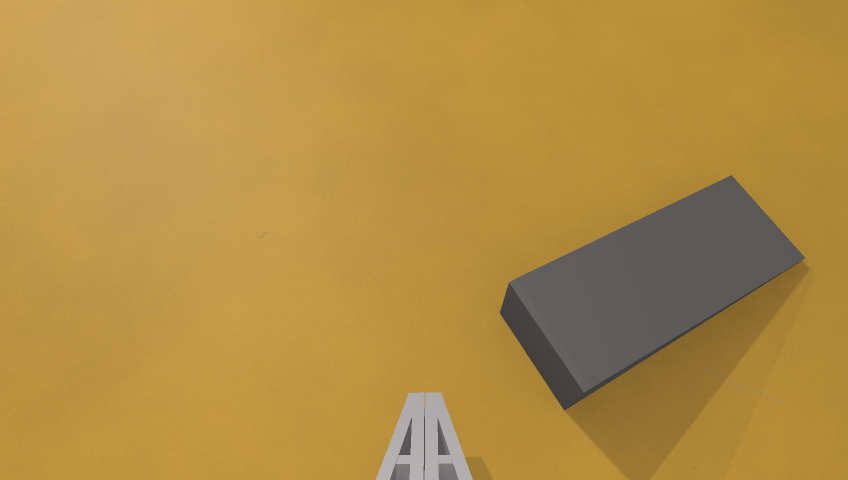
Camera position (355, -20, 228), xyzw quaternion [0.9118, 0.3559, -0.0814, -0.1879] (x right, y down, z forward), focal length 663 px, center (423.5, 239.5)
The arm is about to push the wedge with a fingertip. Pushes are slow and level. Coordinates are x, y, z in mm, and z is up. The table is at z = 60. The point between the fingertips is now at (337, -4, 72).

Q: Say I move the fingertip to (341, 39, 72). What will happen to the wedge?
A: It slides, and turns clockwise by about 10° (seen from above).

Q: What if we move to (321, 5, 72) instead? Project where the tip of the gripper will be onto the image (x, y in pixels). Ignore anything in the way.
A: (399, 340)
